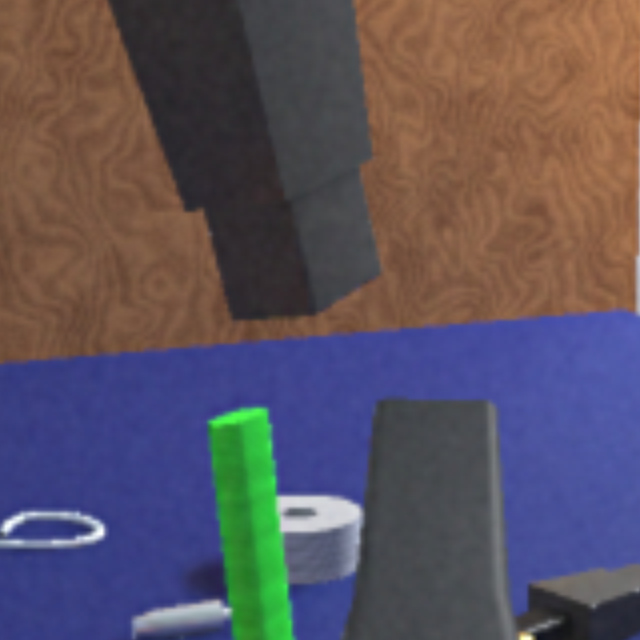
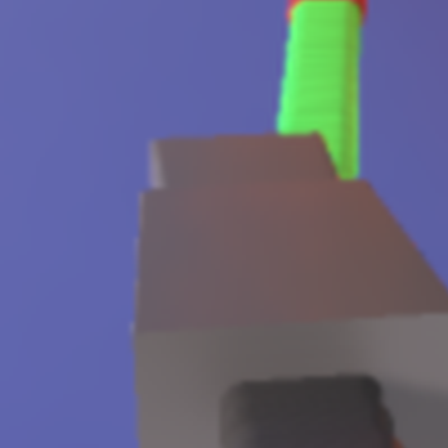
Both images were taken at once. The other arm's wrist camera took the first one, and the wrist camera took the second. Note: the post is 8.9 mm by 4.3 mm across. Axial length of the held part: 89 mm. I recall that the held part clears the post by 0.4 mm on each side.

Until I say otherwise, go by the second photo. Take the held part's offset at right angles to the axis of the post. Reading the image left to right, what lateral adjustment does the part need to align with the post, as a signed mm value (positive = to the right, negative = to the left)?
+7.5 mm
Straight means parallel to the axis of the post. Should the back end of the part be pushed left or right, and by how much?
Left, 10°
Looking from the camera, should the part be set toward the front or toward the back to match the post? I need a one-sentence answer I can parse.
It should be set toward the back.
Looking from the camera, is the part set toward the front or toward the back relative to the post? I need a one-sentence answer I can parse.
It is set toward the front.
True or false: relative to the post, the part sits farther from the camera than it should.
False
